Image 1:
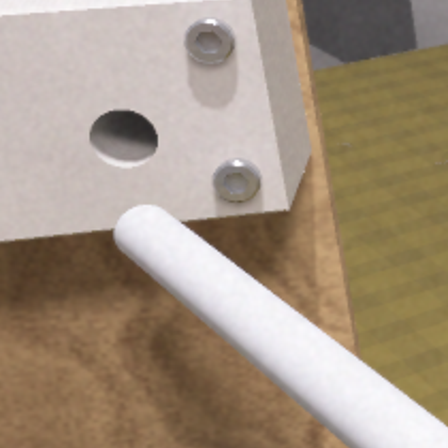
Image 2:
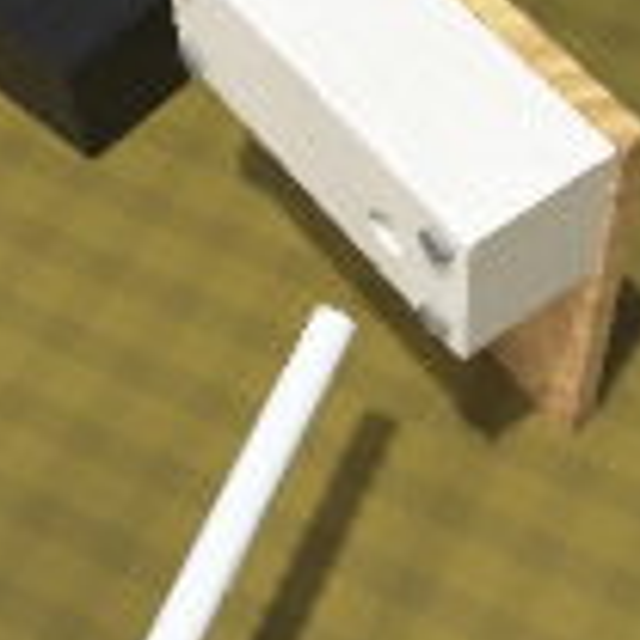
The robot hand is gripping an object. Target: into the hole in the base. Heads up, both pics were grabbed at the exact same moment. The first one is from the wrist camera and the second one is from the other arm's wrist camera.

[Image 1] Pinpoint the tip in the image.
[144, 231]
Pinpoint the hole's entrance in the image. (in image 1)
[124, 138]
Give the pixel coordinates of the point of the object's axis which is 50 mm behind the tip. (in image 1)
[317, 372]
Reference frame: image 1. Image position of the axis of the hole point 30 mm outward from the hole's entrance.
[57, 223]
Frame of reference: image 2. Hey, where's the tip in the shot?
[335, 322]
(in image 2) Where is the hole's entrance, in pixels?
[386, 233]
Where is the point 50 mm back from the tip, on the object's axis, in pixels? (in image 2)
[184, 623]
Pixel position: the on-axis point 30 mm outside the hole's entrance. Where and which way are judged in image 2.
[215, 341]
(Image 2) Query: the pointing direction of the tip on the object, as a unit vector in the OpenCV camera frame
[0.39, -0.81, 0.44]
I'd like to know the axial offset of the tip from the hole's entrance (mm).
12.2 mm
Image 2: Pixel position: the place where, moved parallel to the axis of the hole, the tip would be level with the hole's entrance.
[400, 279]
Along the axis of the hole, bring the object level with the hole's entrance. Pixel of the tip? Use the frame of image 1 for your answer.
[165, 196]
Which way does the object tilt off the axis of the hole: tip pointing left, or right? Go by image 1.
Left
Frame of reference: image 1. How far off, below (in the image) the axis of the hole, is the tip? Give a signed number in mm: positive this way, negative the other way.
+8.6
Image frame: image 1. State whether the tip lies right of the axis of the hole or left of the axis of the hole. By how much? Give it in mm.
Right, 3.5 mm
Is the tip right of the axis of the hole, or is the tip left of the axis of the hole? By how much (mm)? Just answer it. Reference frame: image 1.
Right, 3.5 mm
